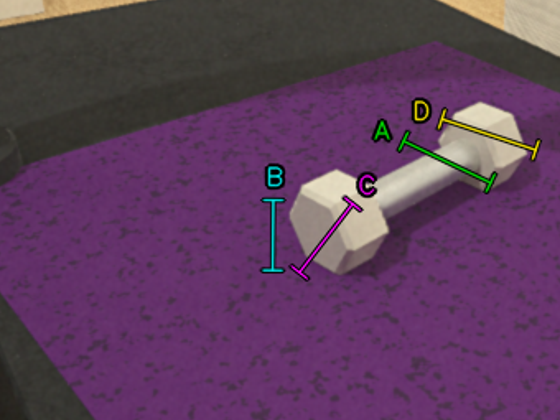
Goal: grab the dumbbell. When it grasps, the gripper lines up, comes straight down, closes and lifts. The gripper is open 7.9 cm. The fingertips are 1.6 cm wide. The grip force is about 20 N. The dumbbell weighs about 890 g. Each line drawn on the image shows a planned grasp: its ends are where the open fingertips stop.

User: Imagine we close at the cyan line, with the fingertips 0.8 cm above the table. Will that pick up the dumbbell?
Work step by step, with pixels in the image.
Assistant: Open fingertips: (273, 200) and (272, 270)
Way in: clear.
Between the pads: nothing. They close 0.3 cm to the side of it.
Answer: No.
